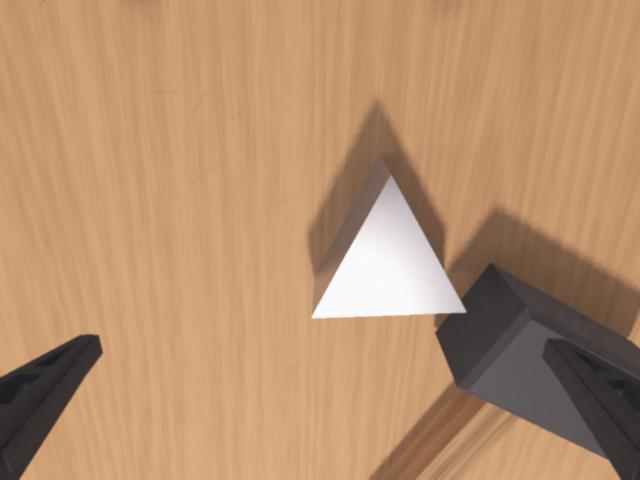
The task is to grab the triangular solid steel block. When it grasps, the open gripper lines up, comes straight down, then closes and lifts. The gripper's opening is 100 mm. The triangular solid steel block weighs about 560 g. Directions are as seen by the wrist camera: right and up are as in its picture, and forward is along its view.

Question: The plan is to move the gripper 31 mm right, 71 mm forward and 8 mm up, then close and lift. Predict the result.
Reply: The fingers miss it, and close on air.

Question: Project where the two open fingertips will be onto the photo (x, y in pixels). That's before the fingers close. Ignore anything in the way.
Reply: (271, 279) and (526, 281)

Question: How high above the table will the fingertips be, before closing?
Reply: 42 mm
